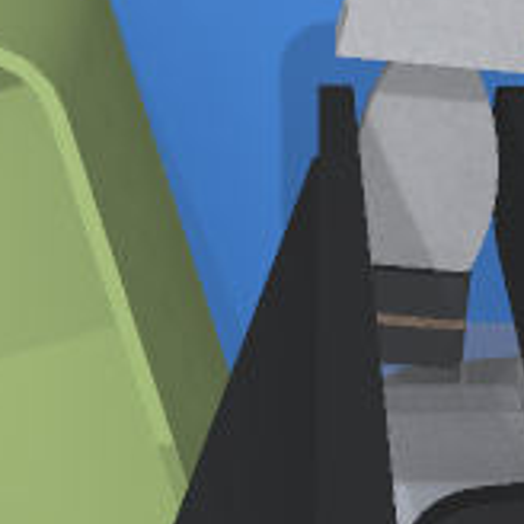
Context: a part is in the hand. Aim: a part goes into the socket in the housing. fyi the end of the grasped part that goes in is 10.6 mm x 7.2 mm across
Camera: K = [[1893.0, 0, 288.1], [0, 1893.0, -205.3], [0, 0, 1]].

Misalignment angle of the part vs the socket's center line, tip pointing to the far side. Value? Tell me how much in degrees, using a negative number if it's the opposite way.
-5

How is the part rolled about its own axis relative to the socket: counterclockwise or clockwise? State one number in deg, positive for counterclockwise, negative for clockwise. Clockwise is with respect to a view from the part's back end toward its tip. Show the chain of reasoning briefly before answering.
Across its tip, its midline runs from [355, 347] to [458, 357]
Matched to the socket, that would run from [355, 348] to [458, 356]
So it's rolled about 2° clockwise
=> -2

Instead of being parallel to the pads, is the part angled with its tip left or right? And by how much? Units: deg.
5° left

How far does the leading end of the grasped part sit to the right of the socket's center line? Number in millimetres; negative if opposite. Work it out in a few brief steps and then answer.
Tip at [406, 352], socket at [411, 366]
Gap along the axis ≈ 6.1 mm
Pushed straight in, it lands at [406, 410]
Its miss has a component of 4.9 px left
Scale that way ≈ 10.01 px/mm
Offset = 4.9 / 10.01 = 0.5 mm
=> -0.5

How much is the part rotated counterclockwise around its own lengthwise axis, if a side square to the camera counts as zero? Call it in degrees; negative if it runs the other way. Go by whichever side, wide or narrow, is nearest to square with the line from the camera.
+4

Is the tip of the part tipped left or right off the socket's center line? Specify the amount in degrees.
5° left

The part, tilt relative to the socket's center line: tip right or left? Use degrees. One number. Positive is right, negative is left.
-5

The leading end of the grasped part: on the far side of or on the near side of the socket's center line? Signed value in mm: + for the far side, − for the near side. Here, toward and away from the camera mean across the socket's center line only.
-9.6

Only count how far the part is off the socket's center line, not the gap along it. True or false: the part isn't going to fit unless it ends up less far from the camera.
False
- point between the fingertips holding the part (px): [421, 143]
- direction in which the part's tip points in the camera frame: [-0.09, 0.99, 0.08]
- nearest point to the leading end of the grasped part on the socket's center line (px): [412, 310]
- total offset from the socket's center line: 9.6 mm
